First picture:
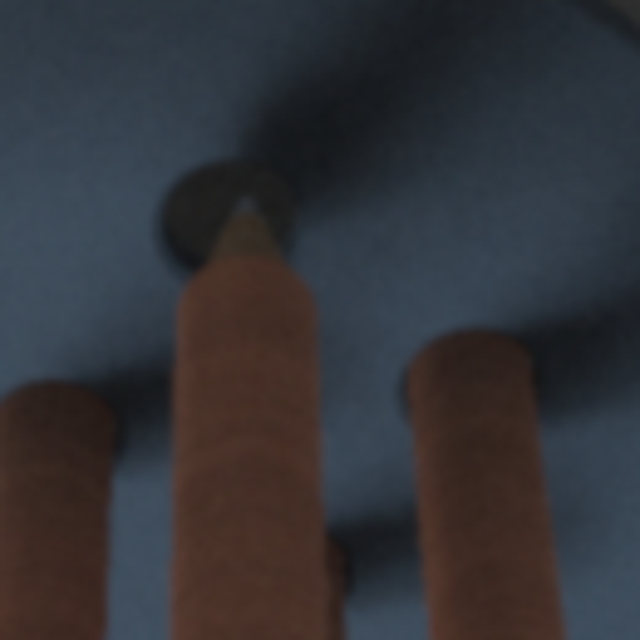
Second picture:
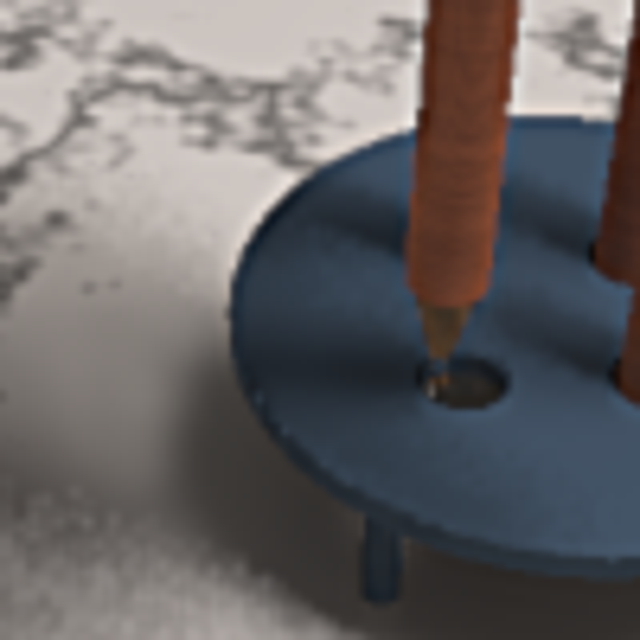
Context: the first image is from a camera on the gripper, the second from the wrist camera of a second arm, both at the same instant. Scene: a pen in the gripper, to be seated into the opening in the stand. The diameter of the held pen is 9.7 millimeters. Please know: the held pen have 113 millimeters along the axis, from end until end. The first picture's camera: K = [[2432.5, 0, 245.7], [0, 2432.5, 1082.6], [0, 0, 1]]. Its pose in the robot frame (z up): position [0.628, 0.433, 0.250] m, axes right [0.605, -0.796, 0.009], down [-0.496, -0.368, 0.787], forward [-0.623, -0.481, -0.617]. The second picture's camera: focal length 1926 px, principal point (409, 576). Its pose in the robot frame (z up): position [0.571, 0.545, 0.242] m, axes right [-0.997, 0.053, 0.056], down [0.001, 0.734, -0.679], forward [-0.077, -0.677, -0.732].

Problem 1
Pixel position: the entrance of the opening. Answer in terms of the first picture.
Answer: (231, 229)

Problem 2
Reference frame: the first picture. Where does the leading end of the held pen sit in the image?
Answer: (246, 202)

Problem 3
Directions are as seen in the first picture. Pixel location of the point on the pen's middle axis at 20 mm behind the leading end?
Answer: (247, 370)

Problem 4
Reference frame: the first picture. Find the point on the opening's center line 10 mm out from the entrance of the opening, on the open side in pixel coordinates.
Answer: (231, 308)

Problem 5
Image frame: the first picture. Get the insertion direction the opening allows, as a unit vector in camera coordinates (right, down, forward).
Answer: [-0.01, -0.79, 0.62]

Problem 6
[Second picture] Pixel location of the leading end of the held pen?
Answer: (438, 372)

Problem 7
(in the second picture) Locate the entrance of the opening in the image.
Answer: (463, 378)

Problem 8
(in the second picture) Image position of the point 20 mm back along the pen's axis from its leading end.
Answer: (451, 237)

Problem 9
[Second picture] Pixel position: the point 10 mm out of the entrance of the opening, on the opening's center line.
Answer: (470, 313)

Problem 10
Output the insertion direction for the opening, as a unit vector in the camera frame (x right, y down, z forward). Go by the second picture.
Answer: [-0.06, 0.68, 0.73]

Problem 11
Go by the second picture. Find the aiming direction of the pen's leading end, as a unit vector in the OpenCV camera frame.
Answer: [-0.06, 0.68, 0.73]

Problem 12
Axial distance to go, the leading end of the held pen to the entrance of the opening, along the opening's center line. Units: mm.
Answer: 2 mm

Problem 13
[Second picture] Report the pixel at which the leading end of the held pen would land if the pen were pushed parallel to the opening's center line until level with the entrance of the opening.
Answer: (437, 383)

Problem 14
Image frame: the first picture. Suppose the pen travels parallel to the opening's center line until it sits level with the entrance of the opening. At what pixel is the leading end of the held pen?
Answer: (246, 188)

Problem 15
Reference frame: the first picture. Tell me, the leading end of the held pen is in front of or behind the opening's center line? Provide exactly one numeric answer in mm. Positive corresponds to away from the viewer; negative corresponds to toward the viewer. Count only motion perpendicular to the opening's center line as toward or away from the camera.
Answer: -3

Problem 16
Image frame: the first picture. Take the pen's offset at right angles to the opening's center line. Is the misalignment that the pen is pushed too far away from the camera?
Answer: No

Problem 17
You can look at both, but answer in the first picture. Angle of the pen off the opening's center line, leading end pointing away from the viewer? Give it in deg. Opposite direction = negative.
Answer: 0.0

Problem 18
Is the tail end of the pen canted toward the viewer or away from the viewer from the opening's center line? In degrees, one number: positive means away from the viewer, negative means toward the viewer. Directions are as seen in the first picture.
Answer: 0.0

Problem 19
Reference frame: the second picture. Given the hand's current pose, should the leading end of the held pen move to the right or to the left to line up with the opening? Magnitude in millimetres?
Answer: Right, 3 mm

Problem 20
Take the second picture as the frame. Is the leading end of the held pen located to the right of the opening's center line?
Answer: No

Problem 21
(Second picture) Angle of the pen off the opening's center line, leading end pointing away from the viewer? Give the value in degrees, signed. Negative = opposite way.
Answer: 0.2

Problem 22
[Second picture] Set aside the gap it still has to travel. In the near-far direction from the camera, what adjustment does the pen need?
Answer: Move it farther from the camera.

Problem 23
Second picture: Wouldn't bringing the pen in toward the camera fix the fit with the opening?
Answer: No
